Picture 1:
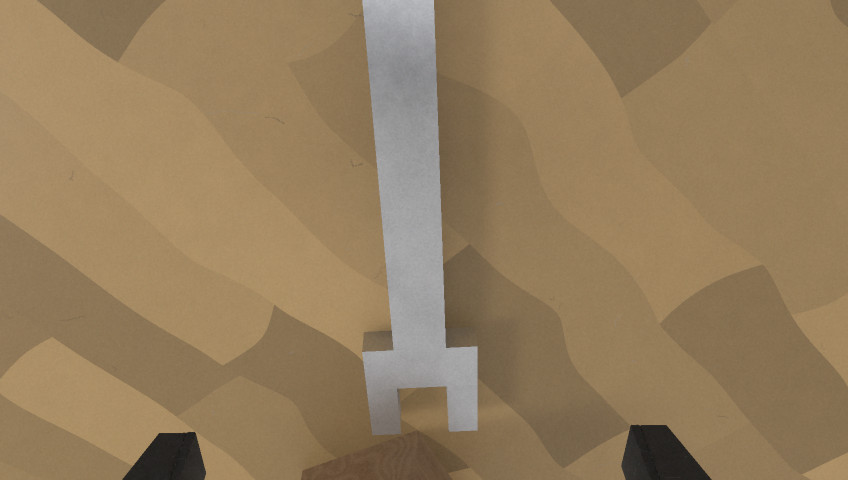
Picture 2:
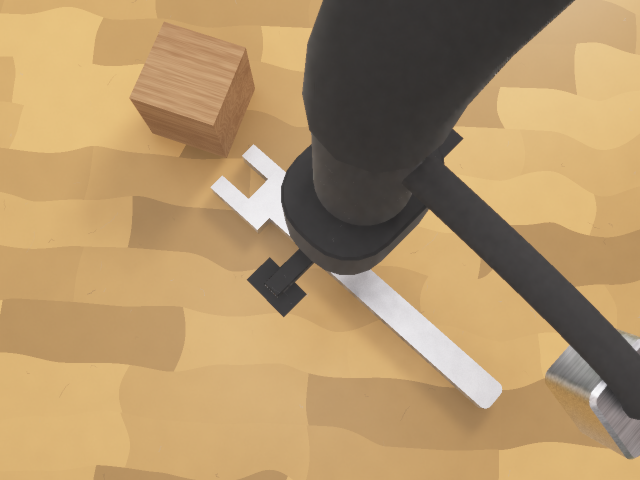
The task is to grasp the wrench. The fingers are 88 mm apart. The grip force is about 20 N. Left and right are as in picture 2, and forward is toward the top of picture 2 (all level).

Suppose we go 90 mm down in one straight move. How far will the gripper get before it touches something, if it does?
All the way
